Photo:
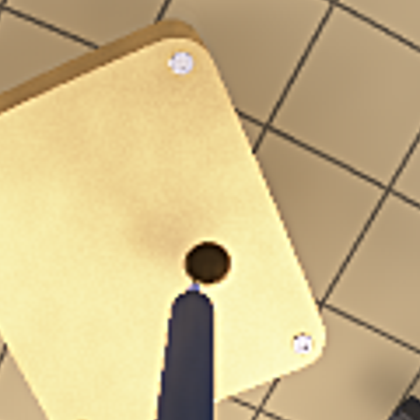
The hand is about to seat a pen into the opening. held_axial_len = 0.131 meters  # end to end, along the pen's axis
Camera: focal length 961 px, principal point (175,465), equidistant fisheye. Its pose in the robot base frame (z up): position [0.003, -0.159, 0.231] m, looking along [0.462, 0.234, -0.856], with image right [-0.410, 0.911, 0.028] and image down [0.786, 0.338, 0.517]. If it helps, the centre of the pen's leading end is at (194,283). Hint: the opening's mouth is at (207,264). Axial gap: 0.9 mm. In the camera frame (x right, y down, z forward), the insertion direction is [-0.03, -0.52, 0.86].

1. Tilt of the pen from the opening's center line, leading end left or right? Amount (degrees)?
Right, 3°
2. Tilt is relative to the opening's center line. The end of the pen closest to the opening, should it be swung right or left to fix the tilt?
It should be swung left.
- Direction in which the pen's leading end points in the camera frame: [0.04, -0.46, 0.89]
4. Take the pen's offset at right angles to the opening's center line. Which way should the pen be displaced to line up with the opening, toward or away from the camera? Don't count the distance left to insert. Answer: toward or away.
toward
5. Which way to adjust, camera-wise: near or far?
Near.
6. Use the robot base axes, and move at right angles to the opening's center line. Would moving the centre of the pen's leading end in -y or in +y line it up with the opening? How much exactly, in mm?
+y, 0.9 mm
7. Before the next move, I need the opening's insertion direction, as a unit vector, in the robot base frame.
[0.00, 0.00, -1.00]
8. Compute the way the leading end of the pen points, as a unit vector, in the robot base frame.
[0.03, 0.09, -1.00]
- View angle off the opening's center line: 19°
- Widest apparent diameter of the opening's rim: 43 px
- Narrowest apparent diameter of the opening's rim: 40 px
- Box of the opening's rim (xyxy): [186, 243, 229, 284]
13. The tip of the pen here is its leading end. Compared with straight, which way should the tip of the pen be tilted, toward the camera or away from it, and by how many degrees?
Toward the camera, 4°
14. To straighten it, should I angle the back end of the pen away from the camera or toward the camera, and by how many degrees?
Away from the camera, 4 degrees
